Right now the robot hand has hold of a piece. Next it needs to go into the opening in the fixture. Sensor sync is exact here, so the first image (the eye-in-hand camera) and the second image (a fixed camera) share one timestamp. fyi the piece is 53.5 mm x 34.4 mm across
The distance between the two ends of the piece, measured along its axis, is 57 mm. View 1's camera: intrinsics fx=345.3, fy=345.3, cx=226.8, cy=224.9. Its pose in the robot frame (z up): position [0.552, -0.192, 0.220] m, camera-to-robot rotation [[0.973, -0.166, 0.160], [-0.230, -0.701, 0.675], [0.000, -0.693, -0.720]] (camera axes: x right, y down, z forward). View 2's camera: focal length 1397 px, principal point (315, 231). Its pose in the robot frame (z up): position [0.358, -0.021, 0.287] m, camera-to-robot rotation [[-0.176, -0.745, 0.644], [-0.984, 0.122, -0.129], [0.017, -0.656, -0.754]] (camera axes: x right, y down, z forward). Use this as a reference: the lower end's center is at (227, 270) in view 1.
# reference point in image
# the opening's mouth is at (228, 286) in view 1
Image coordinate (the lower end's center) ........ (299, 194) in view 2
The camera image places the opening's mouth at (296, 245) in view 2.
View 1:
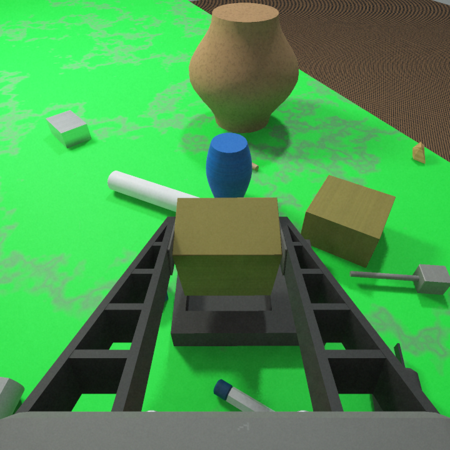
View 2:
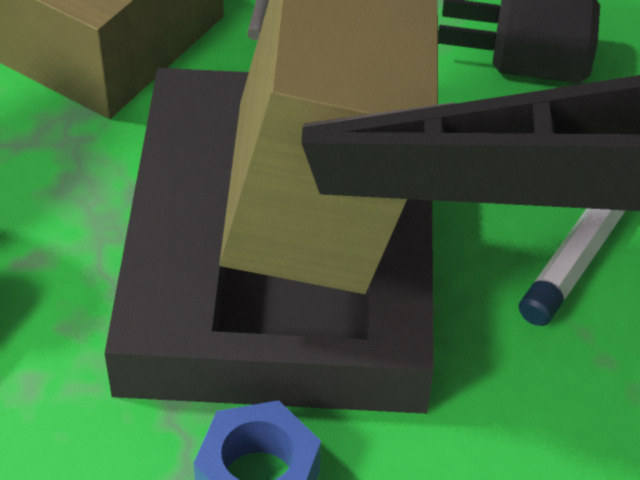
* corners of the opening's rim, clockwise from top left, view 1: (189, 265), (267, 264), (272, 310), (185, 311)
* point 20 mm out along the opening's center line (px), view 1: (228, 269)
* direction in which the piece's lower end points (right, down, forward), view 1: [0.00, 0.52, 0.85]
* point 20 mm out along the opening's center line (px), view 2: (297, 192)
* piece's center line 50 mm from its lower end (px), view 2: (352, 44)
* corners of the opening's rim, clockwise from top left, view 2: (232, 161), (373, 168), (368, 339), (211, 331)
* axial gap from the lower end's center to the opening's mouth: 20 mm
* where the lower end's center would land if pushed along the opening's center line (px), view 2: (299, 247)
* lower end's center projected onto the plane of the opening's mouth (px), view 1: (227, 287)
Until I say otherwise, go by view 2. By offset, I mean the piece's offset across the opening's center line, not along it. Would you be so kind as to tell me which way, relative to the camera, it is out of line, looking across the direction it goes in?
Toward the camera
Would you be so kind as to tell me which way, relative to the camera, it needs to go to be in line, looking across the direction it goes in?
Away from the camera
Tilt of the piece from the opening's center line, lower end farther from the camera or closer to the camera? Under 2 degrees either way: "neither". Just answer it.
neither
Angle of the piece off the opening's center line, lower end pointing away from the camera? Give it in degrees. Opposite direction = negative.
1
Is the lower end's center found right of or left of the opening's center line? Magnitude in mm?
right, 1 mm
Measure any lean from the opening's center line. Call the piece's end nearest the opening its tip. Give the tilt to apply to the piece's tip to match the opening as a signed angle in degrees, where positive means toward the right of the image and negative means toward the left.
+13°
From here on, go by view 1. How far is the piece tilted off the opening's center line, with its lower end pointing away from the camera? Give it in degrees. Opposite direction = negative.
13
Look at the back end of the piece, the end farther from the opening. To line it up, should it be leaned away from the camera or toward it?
Away
